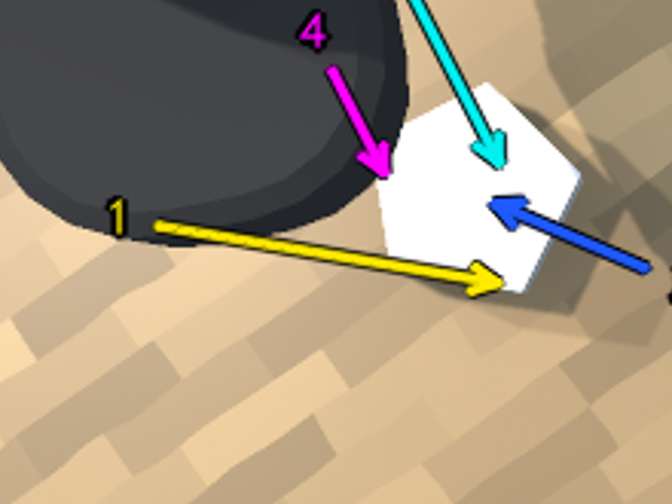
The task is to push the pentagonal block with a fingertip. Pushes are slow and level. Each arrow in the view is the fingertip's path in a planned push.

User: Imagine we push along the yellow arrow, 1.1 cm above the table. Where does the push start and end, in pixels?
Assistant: From (158, 226) to (497, 282)

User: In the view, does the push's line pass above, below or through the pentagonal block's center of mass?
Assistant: Below it

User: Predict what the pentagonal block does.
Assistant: It slides, and turns counterclockwise by about 30° (seen from above).
